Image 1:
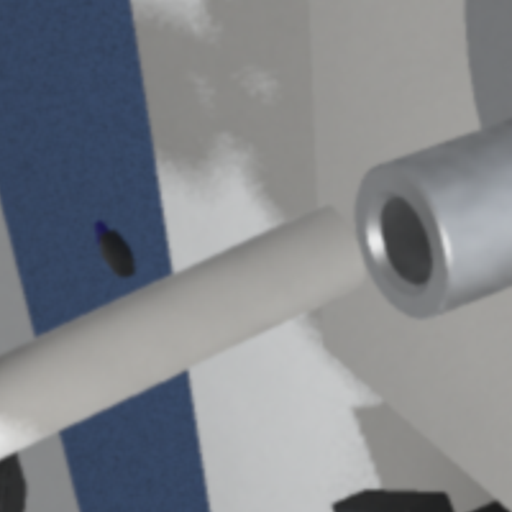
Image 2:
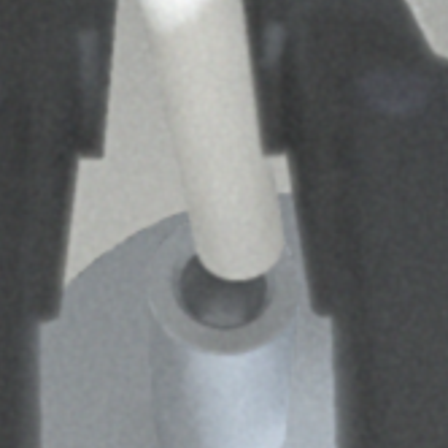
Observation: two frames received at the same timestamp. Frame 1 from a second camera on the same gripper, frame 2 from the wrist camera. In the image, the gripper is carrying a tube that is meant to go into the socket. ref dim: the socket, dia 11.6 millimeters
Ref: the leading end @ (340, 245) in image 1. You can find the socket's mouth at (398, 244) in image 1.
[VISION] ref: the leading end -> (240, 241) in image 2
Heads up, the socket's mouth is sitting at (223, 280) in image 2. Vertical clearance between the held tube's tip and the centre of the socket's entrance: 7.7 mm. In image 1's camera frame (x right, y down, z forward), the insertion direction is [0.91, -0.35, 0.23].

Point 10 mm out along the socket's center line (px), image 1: (330, 269)
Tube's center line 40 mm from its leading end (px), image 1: (51, 382)
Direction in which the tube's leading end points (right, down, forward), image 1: [0.90, -0.43, 0.10]
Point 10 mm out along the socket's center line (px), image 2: (224, 239)
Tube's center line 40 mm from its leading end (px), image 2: (196, 20)
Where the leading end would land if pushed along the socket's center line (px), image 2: (238, 272)
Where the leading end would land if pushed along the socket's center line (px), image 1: (392, 226)
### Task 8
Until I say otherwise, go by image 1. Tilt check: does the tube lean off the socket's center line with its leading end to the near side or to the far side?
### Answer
Near side
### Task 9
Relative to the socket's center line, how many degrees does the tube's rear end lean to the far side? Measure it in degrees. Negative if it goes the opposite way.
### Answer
7.3
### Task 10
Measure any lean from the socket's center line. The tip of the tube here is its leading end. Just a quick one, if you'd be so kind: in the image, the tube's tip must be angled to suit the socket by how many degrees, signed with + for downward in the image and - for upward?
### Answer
+4.9°
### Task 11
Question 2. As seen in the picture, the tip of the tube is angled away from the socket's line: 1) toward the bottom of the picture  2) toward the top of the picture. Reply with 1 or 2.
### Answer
2
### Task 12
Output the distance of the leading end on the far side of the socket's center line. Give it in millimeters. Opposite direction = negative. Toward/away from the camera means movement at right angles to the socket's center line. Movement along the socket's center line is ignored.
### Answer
-0.1
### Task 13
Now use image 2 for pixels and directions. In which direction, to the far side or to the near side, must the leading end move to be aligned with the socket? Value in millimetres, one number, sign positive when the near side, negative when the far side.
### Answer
1.2
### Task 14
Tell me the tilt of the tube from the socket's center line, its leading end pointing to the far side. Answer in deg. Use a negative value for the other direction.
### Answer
-3.4
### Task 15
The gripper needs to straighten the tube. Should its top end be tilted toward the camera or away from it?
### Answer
toward
